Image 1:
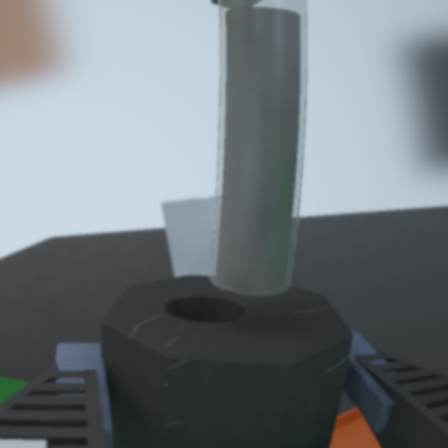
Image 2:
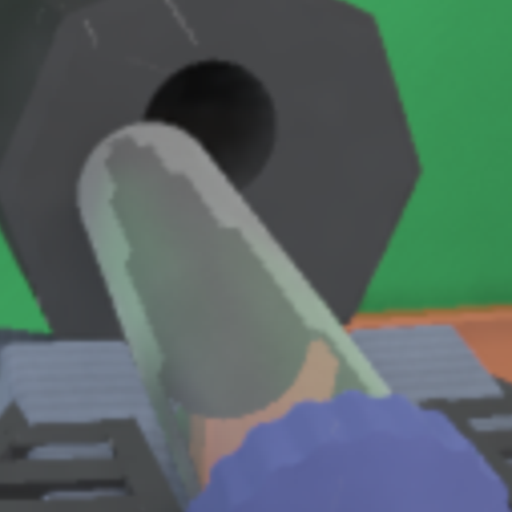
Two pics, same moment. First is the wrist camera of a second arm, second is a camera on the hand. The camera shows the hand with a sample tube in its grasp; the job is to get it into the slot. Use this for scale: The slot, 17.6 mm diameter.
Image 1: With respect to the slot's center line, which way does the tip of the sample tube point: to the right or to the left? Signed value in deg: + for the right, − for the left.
-2.2
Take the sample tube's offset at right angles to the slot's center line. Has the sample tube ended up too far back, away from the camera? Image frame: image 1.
No
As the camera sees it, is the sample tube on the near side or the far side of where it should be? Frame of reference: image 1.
the near side
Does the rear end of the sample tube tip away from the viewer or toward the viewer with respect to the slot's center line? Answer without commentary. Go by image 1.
Toward
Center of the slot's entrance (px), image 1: [205, 308]
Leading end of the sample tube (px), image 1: [249, 284]
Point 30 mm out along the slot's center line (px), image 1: [210, 166]
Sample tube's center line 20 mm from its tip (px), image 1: [258, 182]
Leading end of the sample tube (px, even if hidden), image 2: [145, 189]
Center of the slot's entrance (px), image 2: [209, 131]
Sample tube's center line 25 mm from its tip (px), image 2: [181, 252]
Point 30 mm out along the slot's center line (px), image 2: [290, 194]
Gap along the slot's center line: 7.7 mm
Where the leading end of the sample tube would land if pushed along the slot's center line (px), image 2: [130, 173]
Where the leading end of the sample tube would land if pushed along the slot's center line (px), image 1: [246, 321]
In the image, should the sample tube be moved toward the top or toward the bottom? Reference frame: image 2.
Top
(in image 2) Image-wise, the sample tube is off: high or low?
Low
